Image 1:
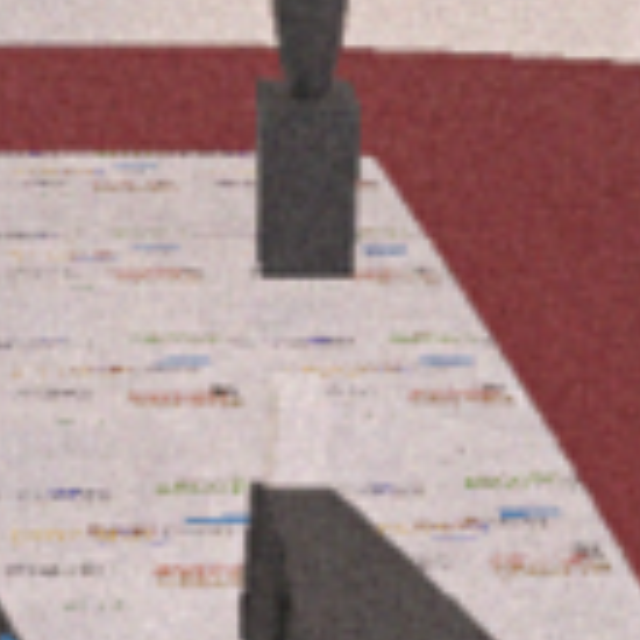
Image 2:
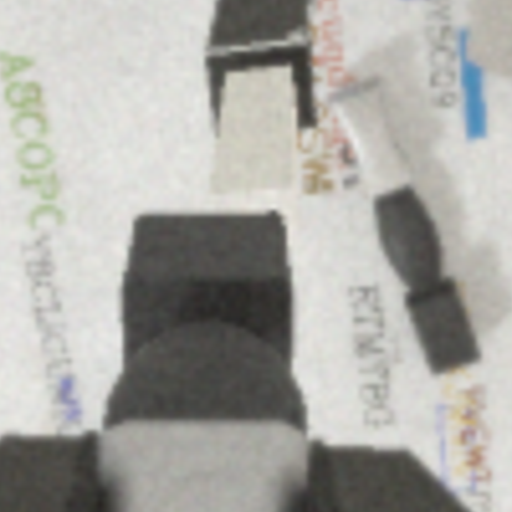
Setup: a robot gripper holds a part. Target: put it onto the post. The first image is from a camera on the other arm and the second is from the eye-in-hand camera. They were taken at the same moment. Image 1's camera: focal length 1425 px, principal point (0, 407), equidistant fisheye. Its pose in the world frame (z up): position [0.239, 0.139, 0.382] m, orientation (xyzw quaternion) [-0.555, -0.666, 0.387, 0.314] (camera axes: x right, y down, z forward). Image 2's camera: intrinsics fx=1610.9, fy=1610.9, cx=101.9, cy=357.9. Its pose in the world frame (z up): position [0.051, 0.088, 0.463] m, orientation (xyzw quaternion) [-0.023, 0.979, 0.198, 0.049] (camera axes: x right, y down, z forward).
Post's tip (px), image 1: (300, 389)
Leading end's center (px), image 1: (303, 258)
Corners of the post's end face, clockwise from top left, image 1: (270, 373), (318, 373), (331, 406), (281, 406)
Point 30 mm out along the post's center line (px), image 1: (318, 204)
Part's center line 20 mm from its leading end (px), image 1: (307, 121)
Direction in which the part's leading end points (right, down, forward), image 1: [0.05, 0.88, 0.47]
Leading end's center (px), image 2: (209, 271)
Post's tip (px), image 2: (253, 221)
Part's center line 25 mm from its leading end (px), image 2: (207, 351)
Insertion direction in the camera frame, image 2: [0.10, -0.39, 0.92]
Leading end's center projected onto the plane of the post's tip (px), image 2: (218, 205)
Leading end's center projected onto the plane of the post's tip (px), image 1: (289, 402)
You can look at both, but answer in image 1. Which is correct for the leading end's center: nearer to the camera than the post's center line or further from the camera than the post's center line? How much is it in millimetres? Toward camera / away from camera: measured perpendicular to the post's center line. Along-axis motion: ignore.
4.4 mm nearer
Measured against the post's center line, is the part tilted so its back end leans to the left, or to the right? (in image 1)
Left
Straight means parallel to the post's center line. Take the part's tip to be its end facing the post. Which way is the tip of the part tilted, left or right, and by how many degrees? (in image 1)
Right, 3 degrees
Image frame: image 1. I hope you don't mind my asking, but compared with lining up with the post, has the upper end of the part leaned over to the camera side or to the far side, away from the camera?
Far side
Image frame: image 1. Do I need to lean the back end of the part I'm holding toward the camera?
Yes.
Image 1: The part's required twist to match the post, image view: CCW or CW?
CCW
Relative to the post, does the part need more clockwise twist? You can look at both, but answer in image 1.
No.
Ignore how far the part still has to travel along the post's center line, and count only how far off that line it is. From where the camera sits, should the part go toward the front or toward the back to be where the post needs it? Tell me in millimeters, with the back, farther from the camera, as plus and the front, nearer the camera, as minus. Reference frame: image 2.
+1.5 mm
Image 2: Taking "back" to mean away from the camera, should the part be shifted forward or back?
back
